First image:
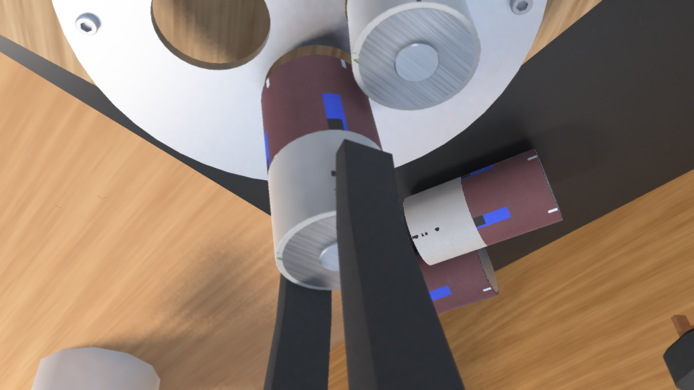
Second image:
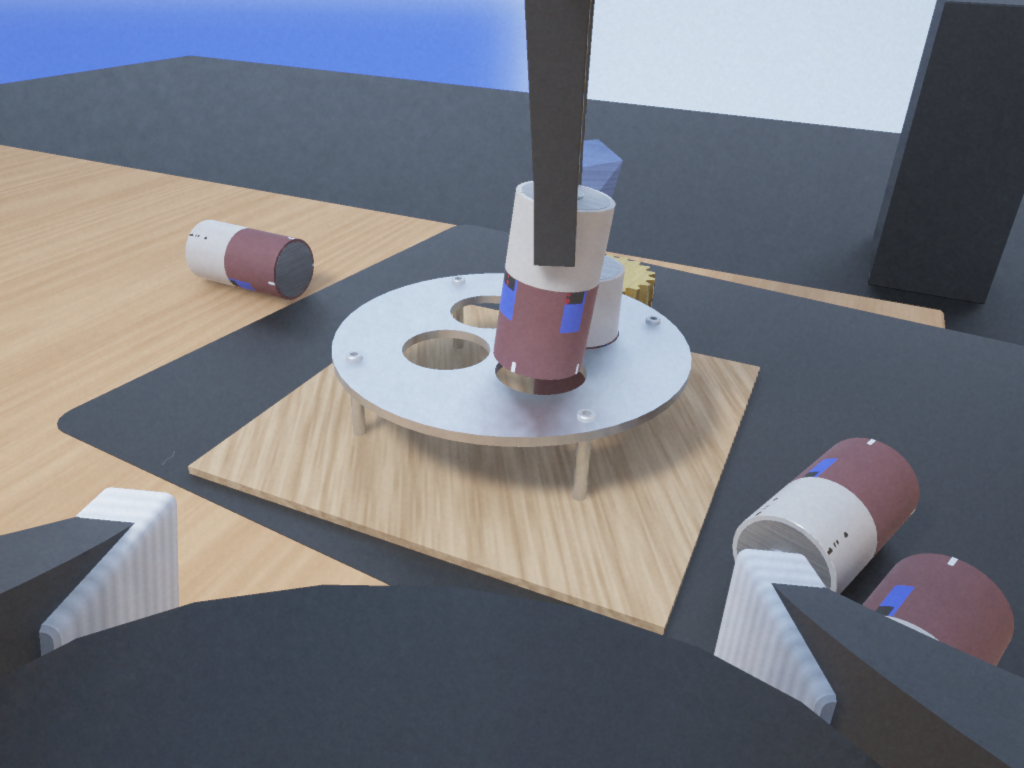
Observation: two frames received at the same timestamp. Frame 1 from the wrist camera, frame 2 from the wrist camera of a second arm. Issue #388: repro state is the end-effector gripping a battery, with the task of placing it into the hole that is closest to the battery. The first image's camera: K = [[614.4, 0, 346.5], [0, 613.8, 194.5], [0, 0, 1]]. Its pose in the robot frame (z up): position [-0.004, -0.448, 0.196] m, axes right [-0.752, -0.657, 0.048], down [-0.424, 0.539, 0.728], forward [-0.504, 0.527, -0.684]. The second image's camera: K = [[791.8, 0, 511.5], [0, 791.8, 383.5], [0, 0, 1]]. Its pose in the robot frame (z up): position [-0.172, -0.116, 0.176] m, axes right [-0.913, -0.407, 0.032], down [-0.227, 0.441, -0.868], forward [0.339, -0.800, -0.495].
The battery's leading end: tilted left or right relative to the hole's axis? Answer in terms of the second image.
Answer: left
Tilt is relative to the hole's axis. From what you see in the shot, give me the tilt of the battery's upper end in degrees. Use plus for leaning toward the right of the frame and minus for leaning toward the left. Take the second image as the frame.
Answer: 6°
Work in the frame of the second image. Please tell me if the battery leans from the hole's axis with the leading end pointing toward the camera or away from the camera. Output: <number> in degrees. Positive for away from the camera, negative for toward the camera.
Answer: -1
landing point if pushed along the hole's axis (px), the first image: [313, 87]
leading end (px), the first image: [313, 97]
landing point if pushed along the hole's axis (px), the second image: [537, 370]
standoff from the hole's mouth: 5.2 mm
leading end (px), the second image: [537, 358]
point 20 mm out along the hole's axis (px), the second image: [543, 322]
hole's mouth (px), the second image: [540, 371]
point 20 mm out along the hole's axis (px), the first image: [318, 131]
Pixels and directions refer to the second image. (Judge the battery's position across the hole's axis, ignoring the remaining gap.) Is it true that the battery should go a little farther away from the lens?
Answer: No
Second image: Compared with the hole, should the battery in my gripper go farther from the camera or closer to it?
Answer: It should go closer to the camera.
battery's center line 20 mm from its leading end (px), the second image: [546, 308]
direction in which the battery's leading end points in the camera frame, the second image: [-0.14, 0.86, 0.49]
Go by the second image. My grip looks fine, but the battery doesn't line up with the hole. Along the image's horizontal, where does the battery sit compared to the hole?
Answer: To the left of it.
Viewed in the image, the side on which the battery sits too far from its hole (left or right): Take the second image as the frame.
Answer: Left
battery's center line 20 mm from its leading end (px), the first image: [321, 141]
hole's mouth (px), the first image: [317, 90]
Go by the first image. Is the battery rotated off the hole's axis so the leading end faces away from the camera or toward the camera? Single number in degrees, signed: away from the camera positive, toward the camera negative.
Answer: -1
